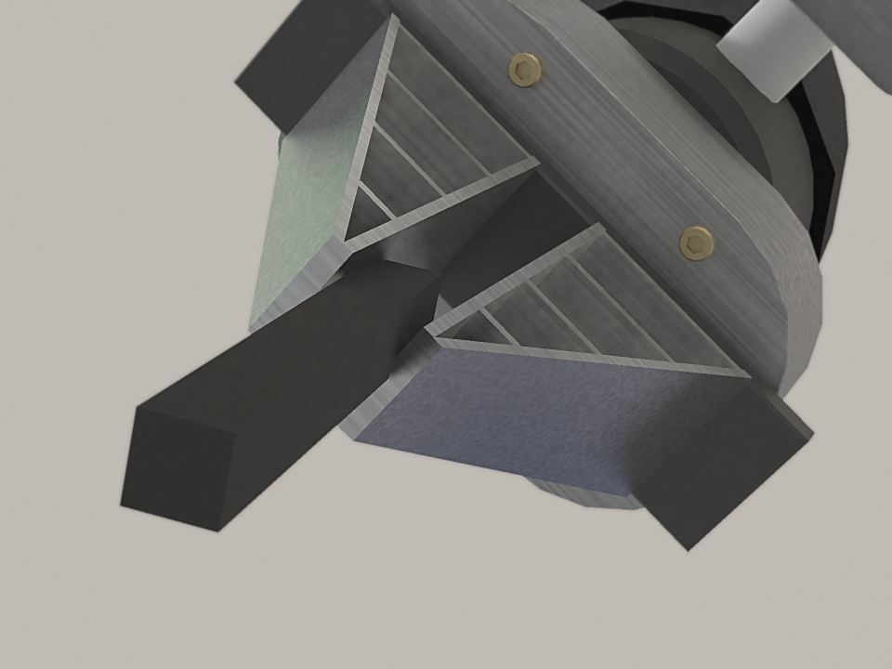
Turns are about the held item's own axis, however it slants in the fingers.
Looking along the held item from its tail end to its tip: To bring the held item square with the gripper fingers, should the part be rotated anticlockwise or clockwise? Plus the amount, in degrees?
Anticlockwise, 32 deg
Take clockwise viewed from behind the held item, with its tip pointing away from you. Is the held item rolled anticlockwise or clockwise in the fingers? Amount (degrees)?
Clockwise, 32 deg
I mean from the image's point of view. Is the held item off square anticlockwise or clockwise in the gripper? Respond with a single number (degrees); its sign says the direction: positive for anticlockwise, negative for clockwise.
+32
